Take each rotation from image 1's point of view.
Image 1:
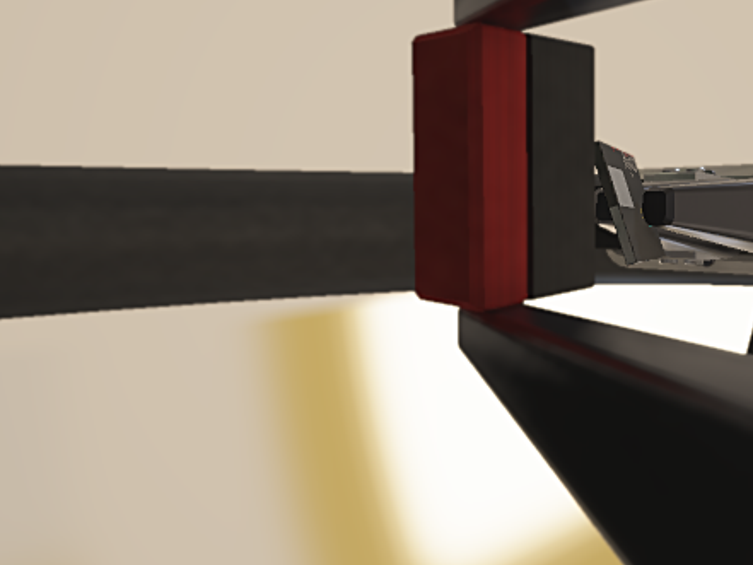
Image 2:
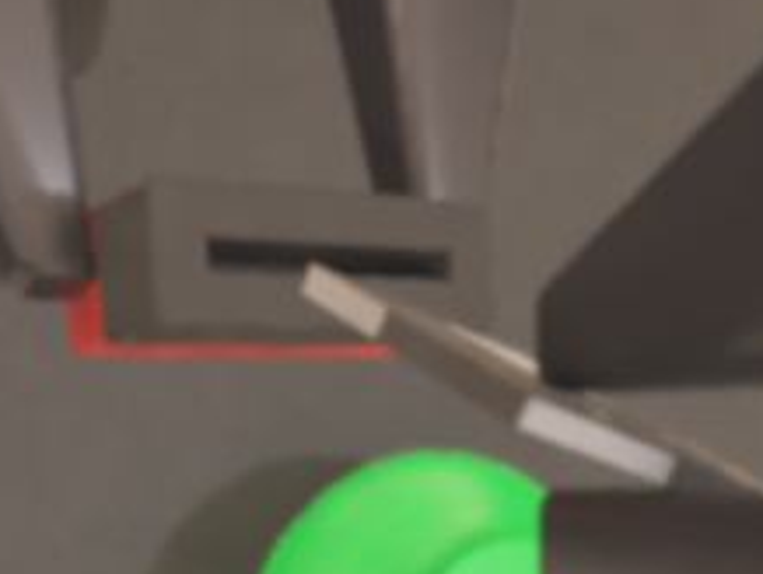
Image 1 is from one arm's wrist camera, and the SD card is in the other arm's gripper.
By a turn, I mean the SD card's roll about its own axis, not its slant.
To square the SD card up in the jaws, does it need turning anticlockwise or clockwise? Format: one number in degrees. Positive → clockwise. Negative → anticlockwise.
18
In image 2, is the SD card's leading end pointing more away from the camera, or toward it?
away
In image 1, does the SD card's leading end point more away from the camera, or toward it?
toward
